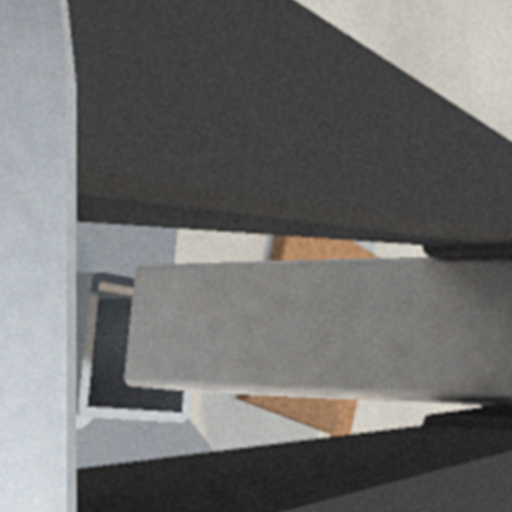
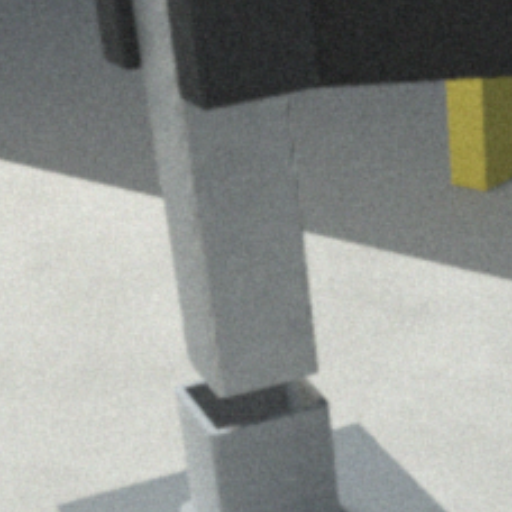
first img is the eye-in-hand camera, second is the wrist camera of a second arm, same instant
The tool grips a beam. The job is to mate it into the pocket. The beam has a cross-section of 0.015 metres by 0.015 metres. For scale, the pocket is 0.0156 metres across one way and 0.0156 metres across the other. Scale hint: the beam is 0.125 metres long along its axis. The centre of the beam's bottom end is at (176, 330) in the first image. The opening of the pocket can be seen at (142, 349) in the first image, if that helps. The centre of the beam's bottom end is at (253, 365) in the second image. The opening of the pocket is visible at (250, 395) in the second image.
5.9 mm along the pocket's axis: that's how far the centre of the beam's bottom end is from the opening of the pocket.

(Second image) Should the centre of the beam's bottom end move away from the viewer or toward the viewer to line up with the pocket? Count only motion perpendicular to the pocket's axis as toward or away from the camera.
away
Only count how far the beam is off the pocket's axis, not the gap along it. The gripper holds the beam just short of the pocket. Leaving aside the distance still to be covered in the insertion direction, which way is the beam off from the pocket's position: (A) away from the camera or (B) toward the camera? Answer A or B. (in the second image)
B
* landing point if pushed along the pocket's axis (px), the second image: (257, 401)
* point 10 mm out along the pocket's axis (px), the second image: (242, 333)
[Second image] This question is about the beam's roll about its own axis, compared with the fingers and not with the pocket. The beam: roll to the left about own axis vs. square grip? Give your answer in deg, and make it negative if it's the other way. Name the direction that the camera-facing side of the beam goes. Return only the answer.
7
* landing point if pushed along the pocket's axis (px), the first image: (144, 330)
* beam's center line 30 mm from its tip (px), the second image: (226, 166)
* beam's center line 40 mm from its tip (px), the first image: (437, 333)
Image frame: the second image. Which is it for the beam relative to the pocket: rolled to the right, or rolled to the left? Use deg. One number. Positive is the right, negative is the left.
0
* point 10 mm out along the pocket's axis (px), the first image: (198, 351)
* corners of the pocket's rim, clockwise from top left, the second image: (182, 387), (282, 362), (320, 402), (216, 430)
